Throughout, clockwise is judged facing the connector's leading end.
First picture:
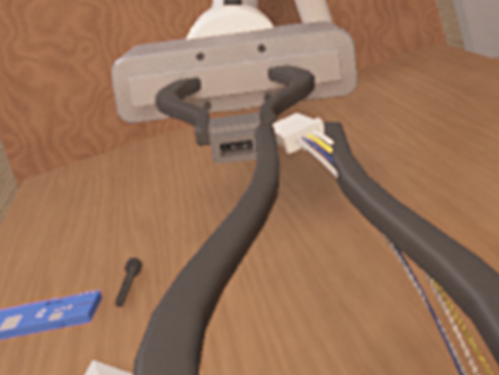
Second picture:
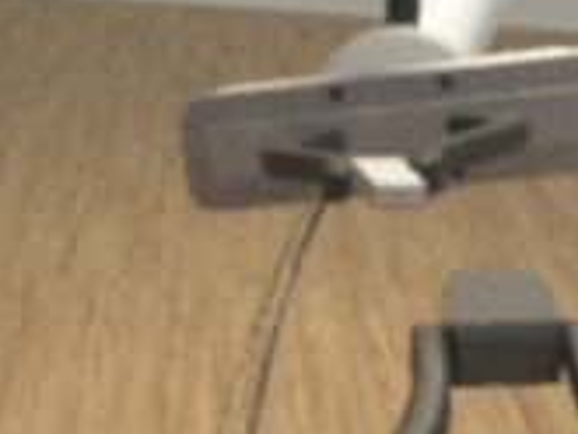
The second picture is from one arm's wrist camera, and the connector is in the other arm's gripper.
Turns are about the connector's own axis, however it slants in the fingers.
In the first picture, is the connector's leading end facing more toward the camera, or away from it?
Away
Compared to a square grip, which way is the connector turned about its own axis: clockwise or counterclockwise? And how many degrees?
Clockwise, 15.8°
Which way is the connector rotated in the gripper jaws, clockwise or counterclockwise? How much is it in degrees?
Clockwise, 15.8°
